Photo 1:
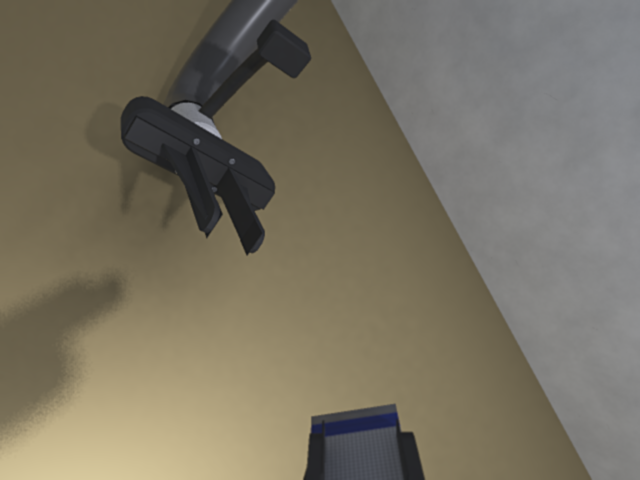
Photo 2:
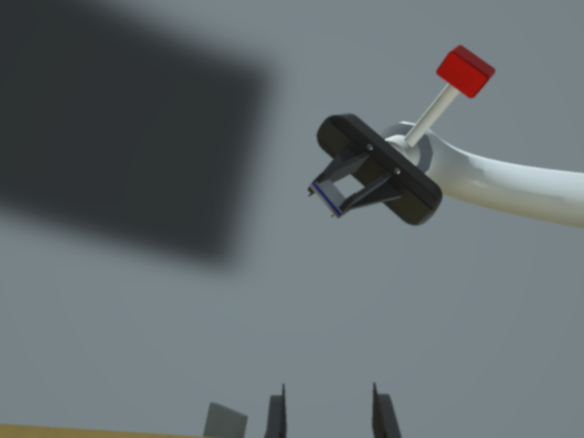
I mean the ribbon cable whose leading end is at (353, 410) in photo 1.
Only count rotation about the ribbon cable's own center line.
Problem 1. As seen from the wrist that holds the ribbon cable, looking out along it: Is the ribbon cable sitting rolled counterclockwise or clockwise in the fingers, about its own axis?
Counterclockwise
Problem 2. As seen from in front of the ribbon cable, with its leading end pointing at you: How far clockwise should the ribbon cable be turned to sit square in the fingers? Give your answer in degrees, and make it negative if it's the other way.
-9
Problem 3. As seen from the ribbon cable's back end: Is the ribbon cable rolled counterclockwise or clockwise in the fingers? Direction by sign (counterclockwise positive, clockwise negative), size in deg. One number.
+9
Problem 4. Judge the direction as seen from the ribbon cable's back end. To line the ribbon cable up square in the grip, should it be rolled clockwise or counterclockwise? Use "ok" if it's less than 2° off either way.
Clockwise
